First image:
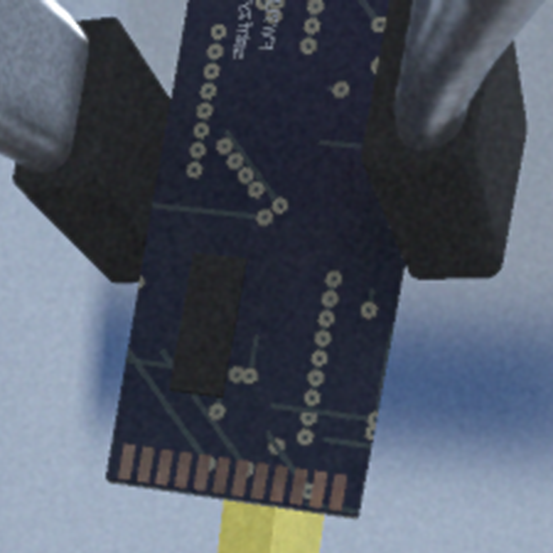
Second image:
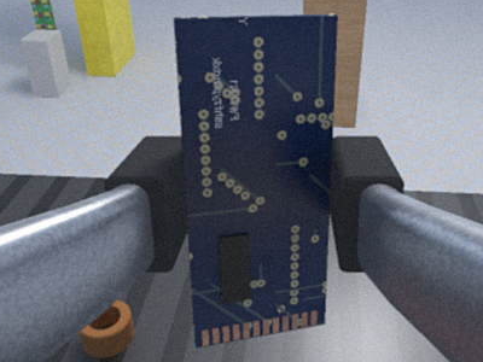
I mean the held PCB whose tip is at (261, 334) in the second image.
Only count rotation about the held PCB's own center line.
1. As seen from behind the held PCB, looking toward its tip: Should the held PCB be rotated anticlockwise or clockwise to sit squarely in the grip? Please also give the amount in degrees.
Clockwise, 16°
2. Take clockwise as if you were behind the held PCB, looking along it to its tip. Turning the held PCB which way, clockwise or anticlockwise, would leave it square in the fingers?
Clockwise
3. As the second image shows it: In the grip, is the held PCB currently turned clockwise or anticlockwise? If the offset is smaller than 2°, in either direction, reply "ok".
Anticlockwise
